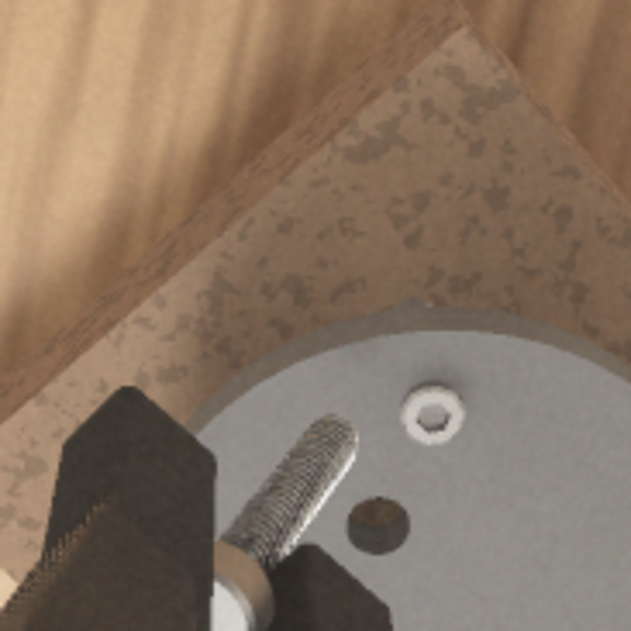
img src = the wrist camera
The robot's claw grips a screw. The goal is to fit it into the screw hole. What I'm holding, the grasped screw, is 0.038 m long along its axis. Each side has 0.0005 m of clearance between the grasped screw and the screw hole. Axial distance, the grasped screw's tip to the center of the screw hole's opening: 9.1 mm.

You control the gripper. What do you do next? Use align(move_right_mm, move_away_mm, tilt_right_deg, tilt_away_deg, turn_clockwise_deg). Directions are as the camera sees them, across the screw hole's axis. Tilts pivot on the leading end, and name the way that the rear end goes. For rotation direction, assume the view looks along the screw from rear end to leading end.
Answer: align(3.1, 13.2, 17, 5, 0)
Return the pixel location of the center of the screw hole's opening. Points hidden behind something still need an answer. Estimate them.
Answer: (378, 526)
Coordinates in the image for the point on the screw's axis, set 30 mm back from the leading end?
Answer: (225, 581)
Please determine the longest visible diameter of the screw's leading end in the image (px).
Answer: 55 px
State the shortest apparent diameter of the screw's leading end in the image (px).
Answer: 50 px
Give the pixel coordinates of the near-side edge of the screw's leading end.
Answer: (330, 414)
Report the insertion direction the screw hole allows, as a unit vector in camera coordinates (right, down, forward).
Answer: [-0.01, -0.42, 0.91]
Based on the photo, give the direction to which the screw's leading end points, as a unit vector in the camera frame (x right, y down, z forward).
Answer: [0.30, -0.36, 0.88]
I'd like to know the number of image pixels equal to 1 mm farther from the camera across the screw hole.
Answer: 9.6
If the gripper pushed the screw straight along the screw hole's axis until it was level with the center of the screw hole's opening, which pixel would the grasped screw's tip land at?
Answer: (329, 400)
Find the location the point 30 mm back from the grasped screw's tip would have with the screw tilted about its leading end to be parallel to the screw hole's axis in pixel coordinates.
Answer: (348, 605)
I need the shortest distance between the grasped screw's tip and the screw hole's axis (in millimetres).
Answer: 13.6 mm
